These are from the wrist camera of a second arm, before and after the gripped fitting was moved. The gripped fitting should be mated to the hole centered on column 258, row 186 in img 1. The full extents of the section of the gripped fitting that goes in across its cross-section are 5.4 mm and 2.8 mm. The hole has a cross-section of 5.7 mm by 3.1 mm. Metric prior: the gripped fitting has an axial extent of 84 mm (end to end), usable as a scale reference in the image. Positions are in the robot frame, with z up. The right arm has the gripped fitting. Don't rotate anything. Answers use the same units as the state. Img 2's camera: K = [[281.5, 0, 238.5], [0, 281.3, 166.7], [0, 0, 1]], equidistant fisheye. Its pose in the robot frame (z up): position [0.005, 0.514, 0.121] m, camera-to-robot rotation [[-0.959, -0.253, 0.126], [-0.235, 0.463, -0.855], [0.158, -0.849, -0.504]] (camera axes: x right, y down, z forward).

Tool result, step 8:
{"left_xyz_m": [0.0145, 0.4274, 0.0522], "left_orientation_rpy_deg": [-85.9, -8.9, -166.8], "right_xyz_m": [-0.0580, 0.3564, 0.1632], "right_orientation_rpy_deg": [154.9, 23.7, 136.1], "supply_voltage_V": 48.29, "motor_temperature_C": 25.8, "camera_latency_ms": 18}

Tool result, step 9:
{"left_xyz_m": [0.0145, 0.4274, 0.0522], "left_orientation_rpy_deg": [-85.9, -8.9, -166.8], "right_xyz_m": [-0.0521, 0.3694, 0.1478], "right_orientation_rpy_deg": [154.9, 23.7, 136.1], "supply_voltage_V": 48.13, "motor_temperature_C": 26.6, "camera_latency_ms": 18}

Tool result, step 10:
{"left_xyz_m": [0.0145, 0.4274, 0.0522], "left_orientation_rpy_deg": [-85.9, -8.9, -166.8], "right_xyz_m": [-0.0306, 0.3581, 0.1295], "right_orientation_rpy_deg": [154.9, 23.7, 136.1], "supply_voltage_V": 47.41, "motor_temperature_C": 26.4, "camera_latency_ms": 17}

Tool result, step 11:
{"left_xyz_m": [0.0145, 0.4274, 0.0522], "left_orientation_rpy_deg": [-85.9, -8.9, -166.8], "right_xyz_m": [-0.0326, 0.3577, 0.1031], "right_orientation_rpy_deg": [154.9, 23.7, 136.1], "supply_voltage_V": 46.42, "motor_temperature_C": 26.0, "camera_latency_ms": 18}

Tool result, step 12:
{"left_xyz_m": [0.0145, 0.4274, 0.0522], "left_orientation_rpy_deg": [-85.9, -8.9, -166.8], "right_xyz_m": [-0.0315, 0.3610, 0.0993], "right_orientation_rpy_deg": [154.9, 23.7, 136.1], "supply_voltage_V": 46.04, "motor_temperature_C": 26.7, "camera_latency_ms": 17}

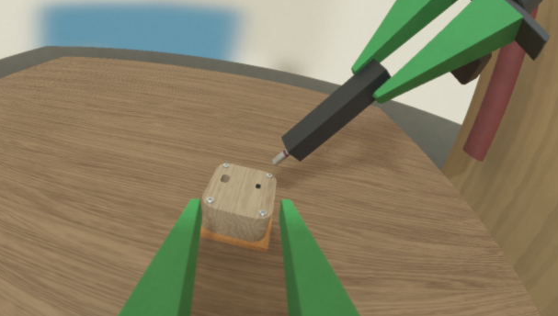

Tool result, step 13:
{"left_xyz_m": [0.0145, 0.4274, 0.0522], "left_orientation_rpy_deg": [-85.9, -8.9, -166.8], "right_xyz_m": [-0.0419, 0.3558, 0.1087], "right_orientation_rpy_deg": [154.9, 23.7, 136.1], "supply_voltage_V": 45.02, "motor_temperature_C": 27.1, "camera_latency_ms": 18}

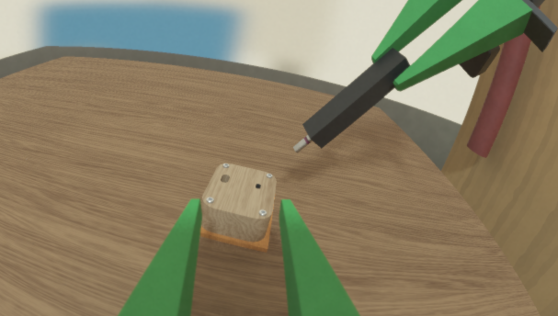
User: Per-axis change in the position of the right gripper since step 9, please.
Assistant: [0.0102, -0.0136, -0.0391]
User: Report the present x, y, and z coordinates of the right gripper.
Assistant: [-0.0419, 0.3558, 0.1087]
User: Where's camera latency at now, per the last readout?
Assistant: 18 ms
